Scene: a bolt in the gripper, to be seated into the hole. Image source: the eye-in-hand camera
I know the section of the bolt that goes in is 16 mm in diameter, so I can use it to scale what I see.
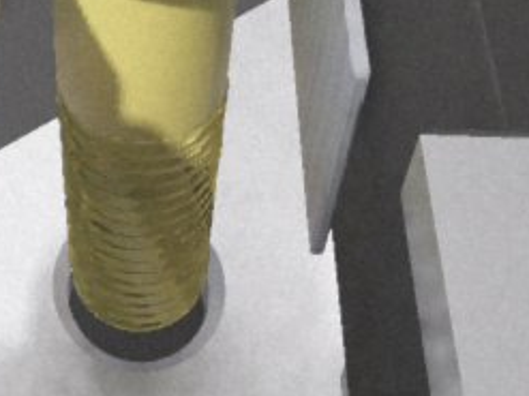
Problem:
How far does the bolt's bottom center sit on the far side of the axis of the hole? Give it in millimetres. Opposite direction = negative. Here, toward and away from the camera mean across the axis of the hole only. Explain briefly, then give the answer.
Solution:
Bottom at [138, 265], hole at [138, 283]
Gap along the axis ≈ 4.7 mm
Pushed straight in, it lands at [136, 283]
Its miss has a component of 0.4 px nearer to the camera
Scale that way ≈ 8.35 px/mm
Offset = 0.4 / 8.35 = 0.0 mm
So: 0.0
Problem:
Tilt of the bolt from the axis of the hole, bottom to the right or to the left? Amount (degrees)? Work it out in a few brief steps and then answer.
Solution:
Bottom at [138, 265]
30 mm back along its center line: [141, 122]
If it were straight, that would be at [151, 123]
The difference has a component of 10.6 px to the left
At about 10.45 px/mm, that's 10.6 / 10.45 = 1.0 mm
Its top leans asin(1.0 / 30) = 2° that way, so its bottom points to the right
So: right, 2 deg
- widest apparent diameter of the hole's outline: 144 px
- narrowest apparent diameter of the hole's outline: 137 px
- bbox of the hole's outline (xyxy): [67, 216, 210, 355]
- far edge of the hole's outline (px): [145, 217]
